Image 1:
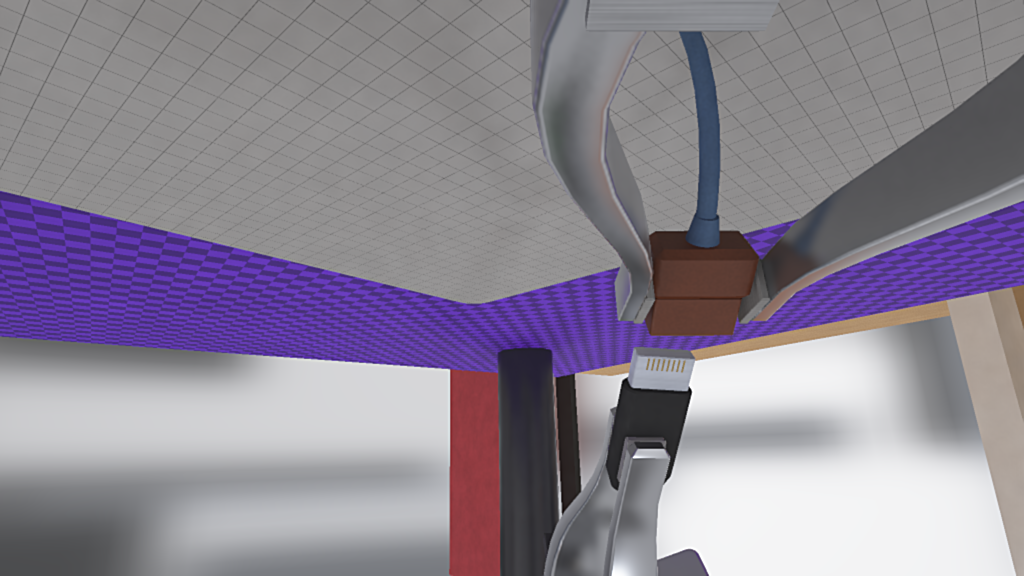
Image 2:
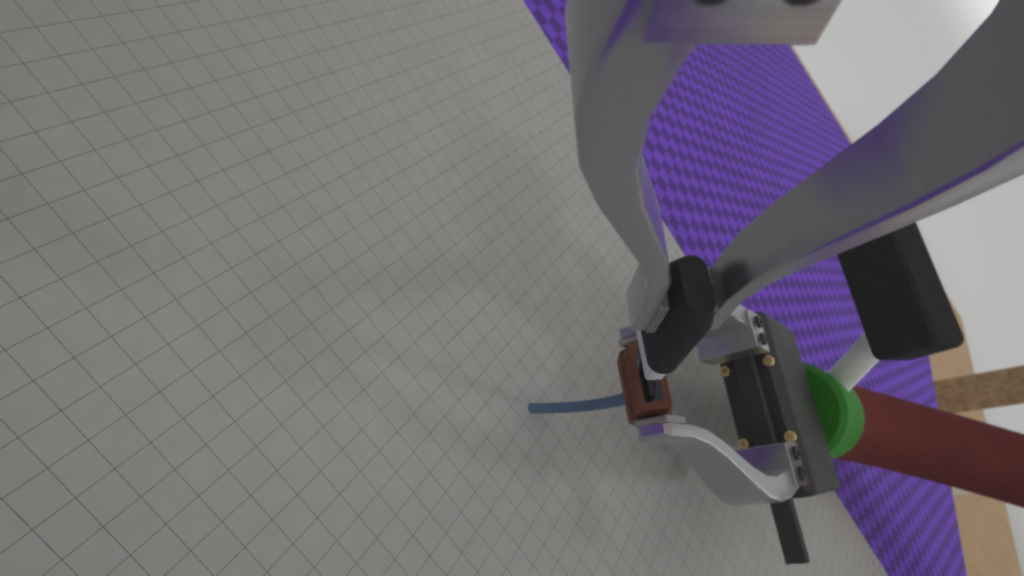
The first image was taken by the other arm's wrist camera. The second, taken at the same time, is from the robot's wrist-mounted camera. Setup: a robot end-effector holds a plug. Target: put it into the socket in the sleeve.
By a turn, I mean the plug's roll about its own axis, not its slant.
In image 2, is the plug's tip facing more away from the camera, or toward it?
away
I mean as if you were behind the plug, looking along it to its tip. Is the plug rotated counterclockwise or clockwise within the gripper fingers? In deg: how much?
counterclockwise, 3°
